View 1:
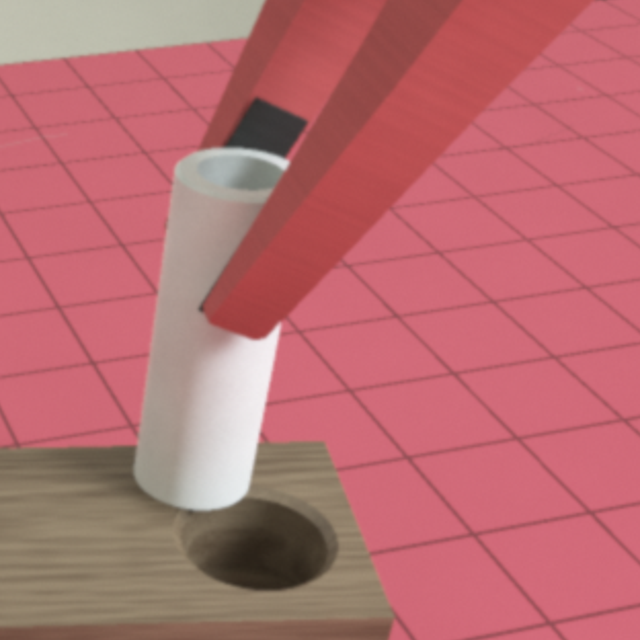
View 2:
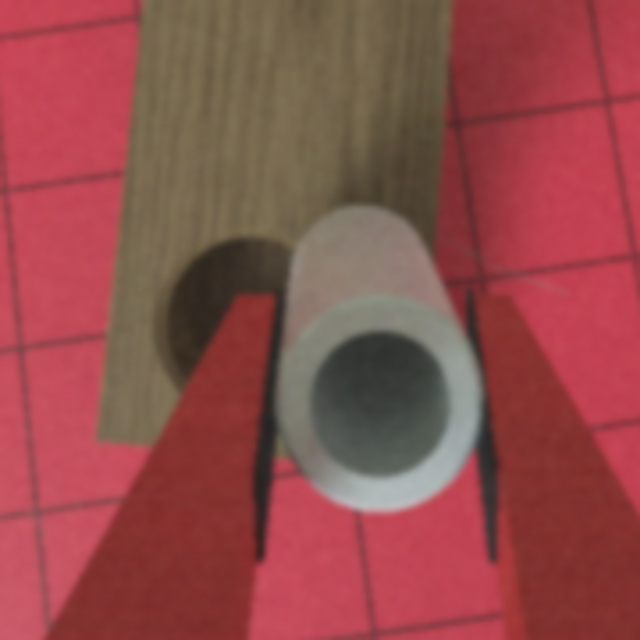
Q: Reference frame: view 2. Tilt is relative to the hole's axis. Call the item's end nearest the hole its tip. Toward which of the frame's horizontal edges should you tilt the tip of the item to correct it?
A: Toward the bottom edge
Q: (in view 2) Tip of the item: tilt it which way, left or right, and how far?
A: 2.4° to the right
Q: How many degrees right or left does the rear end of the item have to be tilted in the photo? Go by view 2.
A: 2.4° left.
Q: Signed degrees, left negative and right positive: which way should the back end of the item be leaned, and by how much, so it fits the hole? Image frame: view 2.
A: -2.4°
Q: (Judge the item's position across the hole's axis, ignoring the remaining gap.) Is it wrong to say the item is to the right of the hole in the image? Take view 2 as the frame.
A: No
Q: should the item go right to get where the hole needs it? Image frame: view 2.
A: no
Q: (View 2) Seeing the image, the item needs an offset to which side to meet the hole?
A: The left
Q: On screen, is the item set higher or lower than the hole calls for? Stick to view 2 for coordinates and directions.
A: higher
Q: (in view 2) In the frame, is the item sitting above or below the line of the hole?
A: Above
